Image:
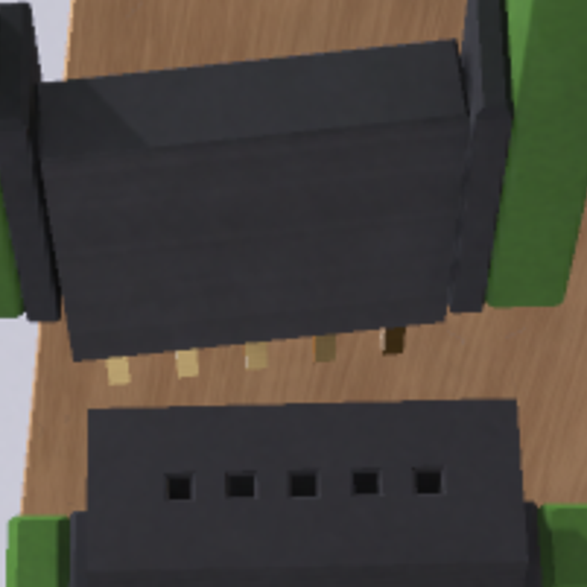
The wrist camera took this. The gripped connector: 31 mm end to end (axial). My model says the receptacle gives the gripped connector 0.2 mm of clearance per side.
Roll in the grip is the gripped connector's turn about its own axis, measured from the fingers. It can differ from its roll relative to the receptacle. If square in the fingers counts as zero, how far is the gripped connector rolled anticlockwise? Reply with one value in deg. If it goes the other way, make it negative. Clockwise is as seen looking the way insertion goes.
6
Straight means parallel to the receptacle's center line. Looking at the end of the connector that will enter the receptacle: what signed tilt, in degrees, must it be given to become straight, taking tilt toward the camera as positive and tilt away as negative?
2°
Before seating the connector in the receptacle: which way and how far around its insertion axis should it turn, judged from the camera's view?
clockwise 6°
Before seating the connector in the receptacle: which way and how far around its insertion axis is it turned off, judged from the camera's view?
counterclockwise 6°
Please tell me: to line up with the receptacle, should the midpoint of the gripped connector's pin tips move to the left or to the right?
right
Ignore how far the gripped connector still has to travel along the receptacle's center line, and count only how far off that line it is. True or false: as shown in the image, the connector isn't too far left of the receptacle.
False
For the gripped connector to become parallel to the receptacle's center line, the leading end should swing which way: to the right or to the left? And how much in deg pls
0°
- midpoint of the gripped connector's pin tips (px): (255, 360)
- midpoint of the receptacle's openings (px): (304, 483)
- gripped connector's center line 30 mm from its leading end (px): (250, 112)
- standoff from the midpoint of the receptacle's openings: 18 mm
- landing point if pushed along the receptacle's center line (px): (259, 482)
